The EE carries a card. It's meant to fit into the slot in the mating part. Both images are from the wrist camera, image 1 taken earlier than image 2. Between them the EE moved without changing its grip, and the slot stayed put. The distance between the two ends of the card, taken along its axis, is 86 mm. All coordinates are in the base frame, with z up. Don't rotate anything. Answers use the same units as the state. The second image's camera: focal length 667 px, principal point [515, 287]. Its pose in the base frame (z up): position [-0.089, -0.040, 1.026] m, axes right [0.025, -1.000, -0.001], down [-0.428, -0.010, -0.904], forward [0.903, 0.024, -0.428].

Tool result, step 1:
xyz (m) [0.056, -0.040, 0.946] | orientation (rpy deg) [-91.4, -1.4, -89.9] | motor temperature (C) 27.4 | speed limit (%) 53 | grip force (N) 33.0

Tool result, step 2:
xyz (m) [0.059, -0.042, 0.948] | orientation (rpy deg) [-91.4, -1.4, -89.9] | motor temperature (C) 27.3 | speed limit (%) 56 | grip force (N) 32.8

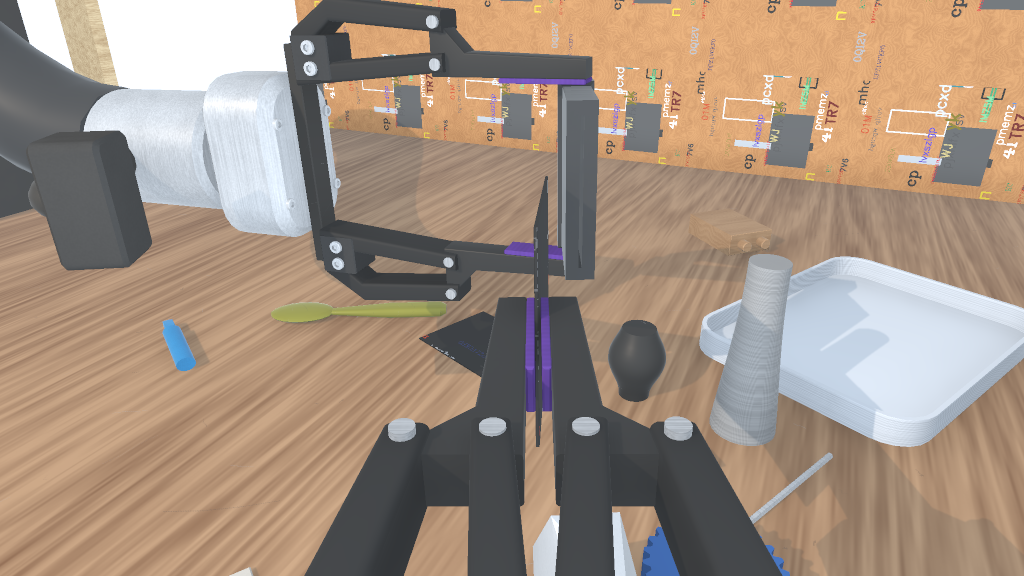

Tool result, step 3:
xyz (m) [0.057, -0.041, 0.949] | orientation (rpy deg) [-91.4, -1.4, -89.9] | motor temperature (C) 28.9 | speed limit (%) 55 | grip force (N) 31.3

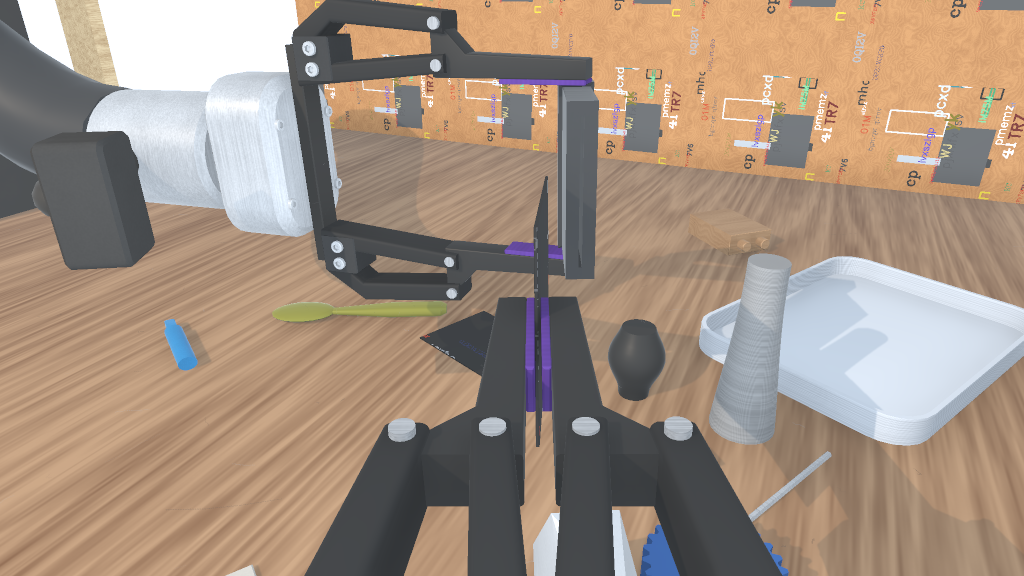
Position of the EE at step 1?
[0.056, -0.040, 0.946]
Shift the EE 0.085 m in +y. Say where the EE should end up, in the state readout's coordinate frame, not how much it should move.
[0.057, 0.044, 0.949]
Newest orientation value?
[-91.4, -1.4, -89.9]
